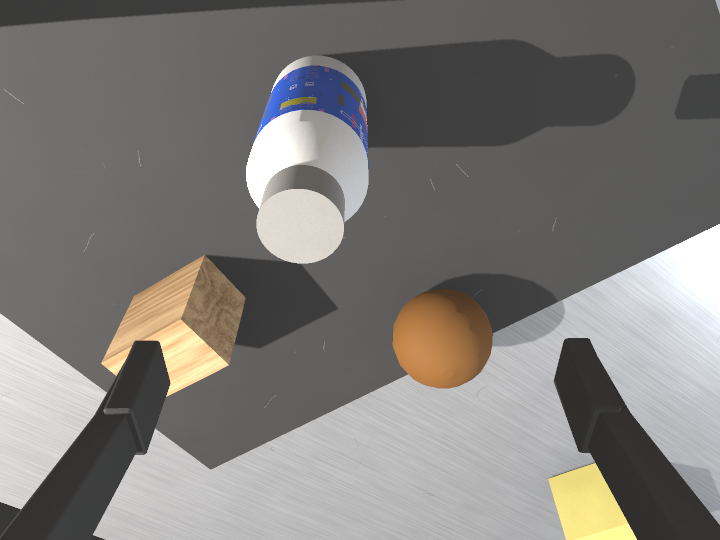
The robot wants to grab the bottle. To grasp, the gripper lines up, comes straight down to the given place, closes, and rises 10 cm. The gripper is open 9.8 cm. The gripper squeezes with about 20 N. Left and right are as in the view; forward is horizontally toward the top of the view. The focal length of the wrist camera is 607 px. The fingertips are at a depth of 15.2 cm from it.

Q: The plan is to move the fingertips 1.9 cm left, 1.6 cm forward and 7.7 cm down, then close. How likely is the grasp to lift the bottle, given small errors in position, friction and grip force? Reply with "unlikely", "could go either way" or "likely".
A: could go either way

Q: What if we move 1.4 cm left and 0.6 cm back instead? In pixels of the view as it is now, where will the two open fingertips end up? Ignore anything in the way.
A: [116, 379] and [499, 377]

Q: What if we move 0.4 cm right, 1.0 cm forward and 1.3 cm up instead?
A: [161, 370] and [603, 368]

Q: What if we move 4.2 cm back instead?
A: [192, 467] and [530, 465]

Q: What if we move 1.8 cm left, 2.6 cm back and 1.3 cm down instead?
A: [132, 395] and [466, 393]
